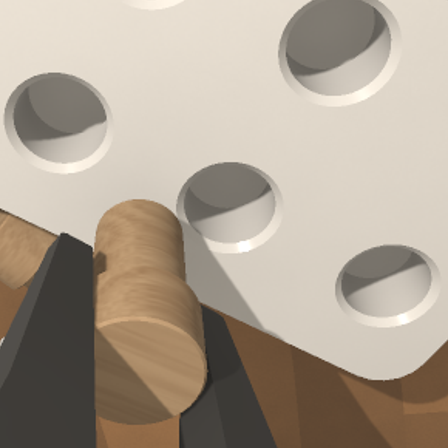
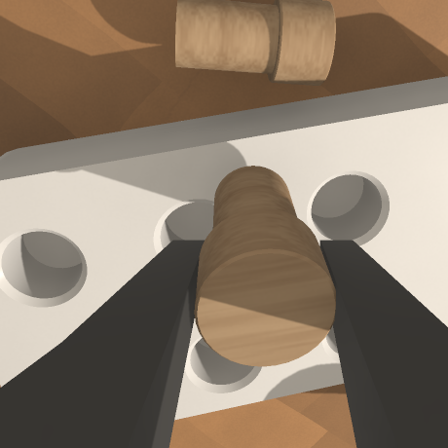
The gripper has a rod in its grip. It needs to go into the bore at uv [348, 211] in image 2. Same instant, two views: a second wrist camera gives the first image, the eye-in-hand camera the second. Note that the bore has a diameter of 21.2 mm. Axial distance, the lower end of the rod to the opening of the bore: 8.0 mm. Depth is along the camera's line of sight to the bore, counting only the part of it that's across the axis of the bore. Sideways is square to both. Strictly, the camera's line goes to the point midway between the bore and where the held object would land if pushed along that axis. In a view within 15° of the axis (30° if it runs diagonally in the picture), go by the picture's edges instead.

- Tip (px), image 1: x=139, y=236
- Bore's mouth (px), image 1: x=58, y=124
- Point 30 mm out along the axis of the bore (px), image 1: x=30, y=193
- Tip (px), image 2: x=252, y=200
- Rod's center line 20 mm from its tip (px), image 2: x=257, y=241
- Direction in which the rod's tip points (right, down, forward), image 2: [-0.08, -0.35, 0.93]
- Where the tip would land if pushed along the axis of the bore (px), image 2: x=249, y=189
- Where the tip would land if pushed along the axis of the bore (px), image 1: x=142, y=217
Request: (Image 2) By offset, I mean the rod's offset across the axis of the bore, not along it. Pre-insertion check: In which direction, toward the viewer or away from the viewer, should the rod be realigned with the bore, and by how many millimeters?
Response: Away from the viewer, 20.0 mm
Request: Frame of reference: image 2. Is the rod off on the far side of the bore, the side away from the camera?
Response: No
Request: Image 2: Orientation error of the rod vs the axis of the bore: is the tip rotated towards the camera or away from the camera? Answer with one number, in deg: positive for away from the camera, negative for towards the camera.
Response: -1
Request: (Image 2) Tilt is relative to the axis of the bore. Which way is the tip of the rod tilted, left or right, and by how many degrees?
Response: Right, 3 degrees
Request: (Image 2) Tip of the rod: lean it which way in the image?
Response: Left
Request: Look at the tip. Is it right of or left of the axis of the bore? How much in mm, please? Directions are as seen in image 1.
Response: 23.6 mm right
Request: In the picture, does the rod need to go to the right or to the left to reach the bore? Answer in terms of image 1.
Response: It needs to go to the left.
